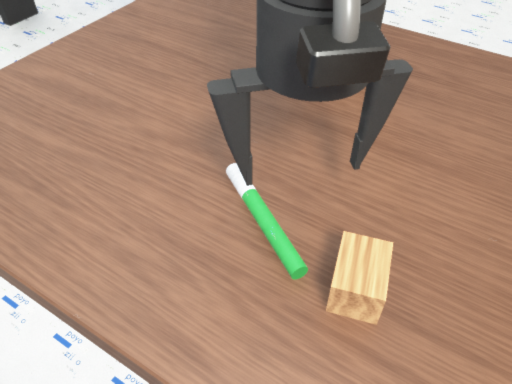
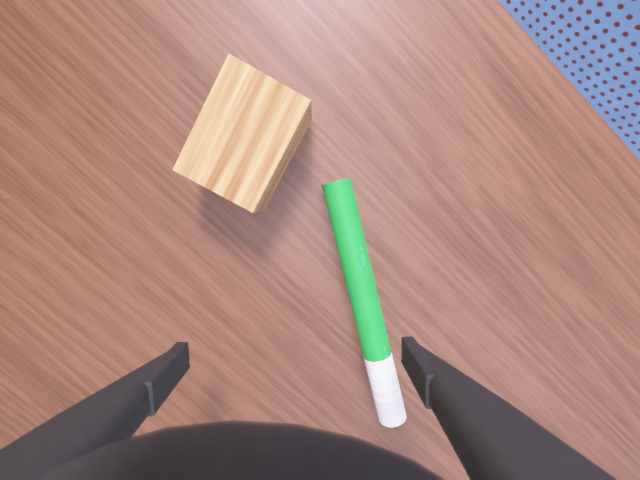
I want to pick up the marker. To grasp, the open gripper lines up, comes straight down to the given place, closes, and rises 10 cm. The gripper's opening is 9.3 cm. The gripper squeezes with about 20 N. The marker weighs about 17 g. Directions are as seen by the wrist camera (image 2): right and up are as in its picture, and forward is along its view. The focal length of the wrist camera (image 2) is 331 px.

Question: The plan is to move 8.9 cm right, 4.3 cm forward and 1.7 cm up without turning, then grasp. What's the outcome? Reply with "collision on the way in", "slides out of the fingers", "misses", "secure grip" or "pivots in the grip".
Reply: collision on the way in

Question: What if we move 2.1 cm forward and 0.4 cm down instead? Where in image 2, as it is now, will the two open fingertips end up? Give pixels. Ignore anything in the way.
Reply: (206, 348) and (390, 344)

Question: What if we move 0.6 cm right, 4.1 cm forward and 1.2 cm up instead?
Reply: (229, 308) and (393, 304)
